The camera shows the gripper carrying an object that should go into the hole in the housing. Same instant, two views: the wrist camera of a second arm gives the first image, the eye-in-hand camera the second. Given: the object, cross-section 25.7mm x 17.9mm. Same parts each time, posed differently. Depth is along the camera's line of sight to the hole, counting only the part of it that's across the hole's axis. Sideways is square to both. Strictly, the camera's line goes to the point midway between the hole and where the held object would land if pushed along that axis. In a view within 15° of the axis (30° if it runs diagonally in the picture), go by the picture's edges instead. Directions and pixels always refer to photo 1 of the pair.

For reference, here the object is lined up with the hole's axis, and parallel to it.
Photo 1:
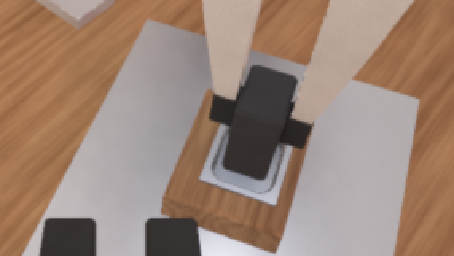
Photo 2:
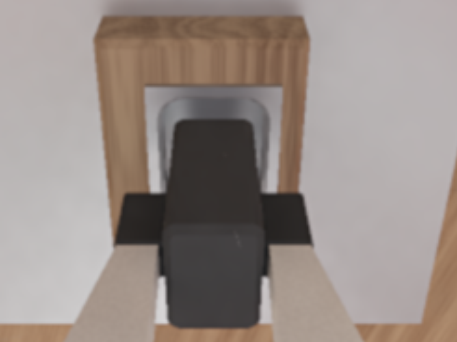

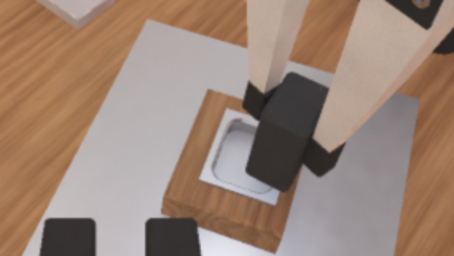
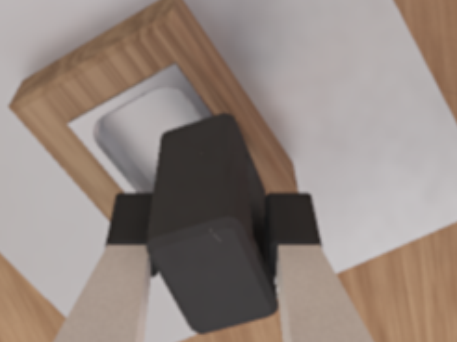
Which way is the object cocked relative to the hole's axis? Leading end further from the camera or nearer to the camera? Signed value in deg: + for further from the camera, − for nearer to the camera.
0
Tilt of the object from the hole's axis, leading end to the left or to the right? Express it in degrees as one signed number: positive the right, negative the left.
0

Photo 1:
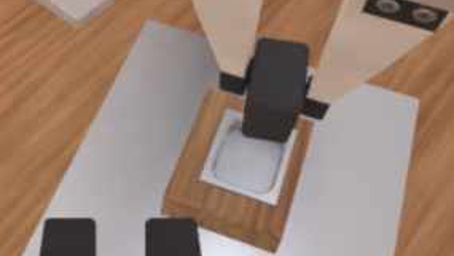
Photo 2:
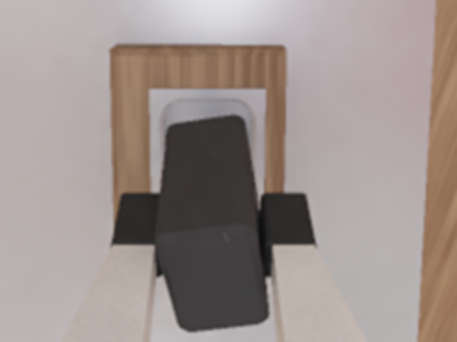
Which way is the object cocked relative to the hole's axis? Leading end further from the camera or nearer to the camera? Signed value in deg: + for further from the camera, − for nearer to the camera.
20

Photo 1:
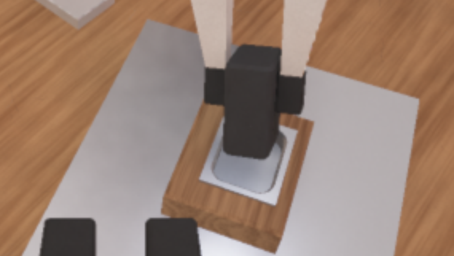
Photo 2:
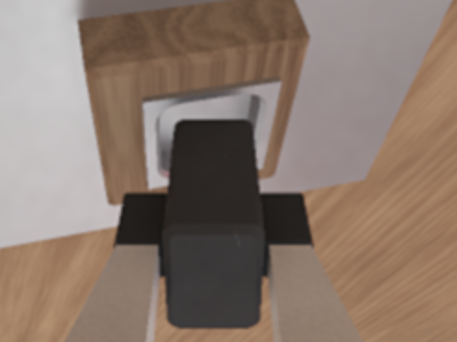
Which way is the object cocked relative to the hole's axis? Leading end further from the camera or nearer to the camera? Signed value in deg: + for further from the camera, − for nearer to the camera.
-26
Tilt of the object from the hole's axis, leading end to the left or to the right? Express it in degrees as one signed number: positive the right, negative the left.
12
